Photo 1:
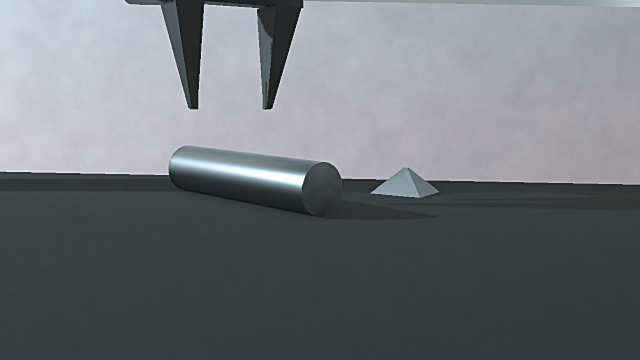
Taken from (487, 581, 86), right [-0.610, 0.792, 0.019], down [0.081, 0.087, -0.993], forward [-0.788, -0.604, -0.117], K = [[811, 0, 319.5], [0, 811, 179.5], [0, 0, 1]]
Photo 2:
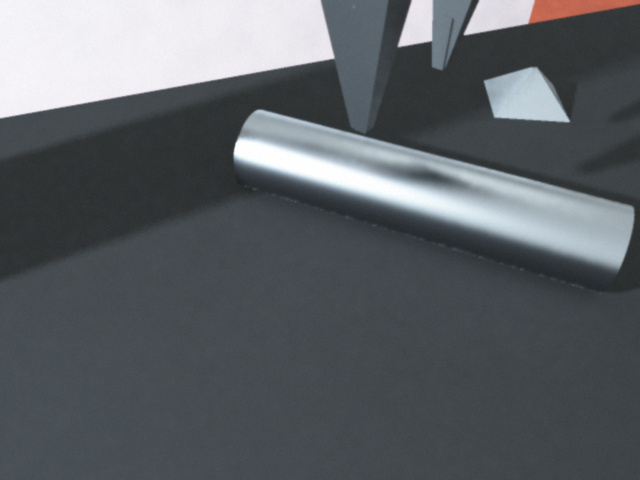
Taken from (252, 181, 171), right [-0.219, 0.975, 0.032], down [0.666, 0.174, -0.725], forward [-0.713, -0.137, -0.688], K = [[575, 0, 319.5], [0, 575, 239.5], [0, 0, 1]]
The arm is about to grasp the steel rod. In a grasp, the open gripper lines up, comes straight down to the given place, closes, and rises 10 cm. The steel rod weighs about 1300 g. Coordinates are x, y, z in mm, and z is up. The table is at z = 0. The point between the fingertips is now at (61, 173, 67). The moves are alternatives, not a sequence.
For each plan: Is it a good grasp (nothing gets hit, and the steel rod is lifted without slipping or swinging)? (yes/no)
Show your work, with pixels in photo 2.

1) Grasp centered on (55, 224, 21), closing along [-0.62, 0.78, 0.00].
Open fingertips: (462, 222) and (560, 189)
Their height above the table: 21 mm
Way in: a finger hits the steel rod at (463, 198).
Answer: no

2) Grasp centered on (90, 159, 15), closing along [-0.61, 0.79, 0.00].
Open fingertips: (282, 262) and (400, 226)
Their height above the table: 15 mm
Way in: a finger hits the steel rod at (412, 190).
Answer: no
